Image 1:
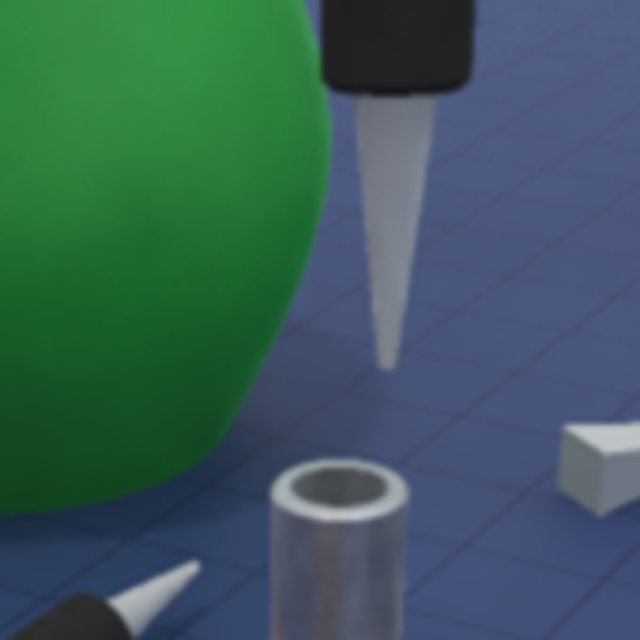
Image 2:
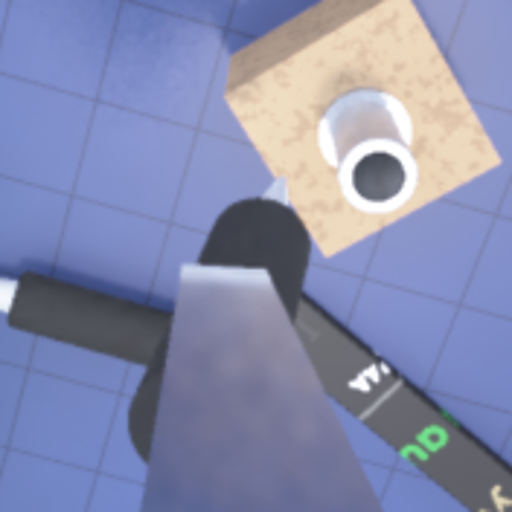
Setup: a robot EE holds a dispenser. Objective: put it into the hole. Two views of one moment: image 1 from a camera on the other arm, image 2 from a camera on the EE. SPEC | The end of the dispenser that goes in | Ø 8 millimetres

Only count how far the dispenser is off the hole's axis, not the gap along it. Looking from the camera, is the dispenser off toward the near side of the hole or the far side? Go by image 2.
Near side
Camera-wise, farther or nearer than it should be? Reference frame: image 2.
Nearer
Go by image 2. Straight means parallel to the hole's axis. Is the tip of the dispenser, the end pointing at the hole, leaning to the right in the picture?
Yes
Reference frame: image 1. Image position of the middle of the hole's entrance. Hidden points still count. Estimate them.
(339, 486)
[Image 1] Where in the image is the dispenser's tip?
(386, 366)
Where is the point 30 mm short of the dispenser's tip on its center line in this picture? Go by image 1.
(397, 42)
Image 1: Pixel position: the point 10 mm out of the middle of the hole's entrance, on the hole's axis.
(342, 385)
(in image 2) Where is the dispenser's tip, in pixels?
(282, 180)
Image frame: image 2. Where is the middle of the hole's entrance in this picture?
(378, 177)
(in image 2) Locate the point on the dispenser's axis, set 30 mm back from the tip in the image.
(257, 253)
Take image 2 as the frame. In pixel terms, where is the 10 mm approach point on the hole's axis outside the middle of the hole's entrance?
(384, 196)
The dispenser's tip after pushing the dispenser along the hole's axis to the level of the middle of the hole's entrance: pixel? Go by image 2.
(281, 170)
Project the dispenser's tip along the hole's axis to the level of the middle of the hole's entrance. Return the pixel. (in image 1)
(384, 422)
